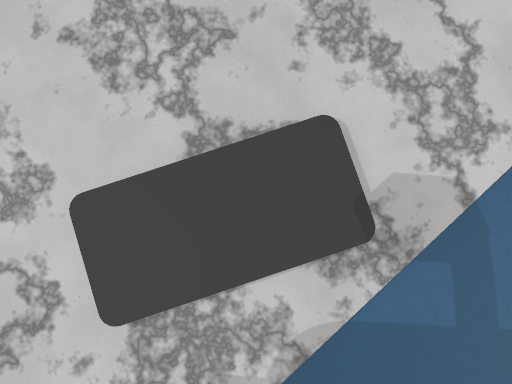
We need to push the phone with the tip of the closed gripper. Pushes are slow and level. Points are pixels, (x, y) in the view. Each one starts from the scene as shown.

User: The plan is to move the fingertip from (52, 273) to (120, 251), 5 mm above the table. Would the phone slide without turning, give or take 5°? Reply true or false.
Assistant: true

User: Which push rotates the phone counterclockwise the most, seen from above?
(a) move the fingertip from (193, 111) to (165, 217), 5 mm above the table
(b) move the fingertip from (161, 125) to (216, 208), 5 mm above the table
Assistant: (a)

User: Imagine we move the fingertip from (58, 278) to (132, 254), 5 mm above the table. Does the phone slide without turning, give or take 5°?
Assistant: Yes

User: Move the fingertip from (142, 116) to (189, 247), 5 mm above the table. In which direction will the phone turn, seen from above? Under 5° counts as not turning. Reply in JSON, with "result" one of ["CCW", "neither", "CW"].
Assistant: {"result": "CCW"}

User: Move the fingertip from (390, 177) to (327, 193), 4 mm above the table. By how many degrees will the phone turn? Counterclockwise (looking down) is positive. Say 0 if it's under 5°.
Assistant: 0

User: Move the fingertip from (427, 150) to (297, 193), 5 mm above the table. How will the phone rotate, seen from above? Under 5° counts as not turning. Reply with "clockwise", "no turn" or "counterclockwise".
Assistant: no turn

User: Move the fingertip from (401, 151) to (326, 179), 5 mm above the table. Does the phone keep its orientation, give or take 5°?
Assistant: Yes.

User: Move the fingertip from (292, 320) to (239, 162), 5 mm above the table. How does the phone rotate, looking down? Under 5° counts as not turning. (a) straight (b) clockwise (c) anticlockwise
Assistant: c

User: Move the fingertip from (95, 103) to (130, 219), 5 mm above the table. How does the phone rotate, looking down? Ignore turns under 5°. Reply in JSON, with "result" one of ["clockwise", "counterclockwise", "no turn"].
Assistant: {"result": "counterclockwise"}

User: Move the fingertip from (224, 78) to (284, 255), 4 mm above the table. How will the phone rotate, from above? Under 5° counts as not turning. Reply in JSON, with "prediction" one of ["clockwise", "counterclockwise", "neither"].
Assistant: {"prediction": "clockwise"}

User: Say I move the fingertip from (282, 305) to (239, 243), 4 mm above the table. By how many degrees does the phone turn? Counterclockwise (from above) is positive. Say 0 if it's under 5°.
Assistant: 0
